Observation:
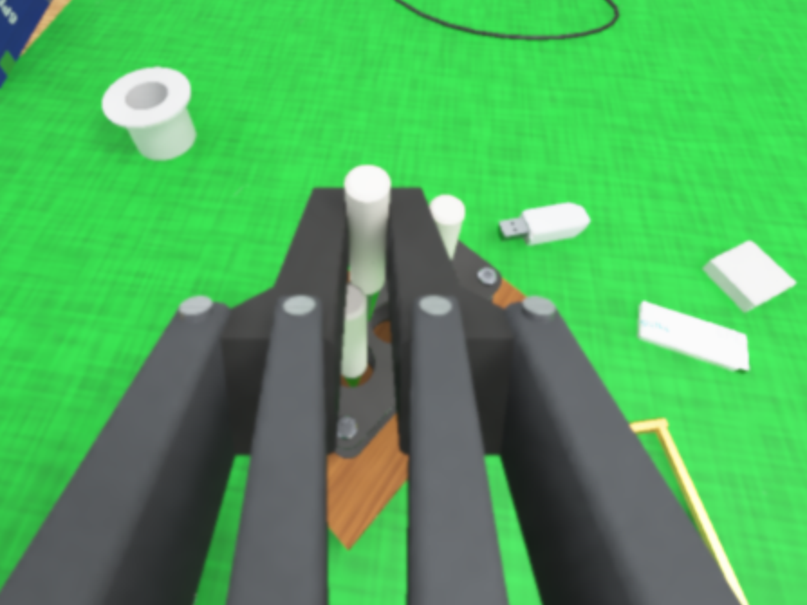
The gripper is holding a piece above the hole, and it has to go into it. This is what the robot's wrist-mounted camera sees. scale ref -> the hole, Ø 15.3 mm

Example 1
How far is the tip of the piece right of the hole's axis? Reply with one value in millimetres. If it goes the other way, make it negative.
-8.7

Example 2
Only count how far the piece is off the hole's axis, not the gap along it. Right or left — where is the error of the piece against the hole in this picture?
Left
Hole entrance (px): (393, 321)
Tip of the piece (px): (367, 318)
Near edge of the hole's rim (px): (392, 343)
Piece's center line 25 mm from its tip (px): (367, 285)
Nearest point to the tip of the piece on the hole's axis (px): (393, 320)
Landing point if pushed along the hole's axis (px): (367, 320)
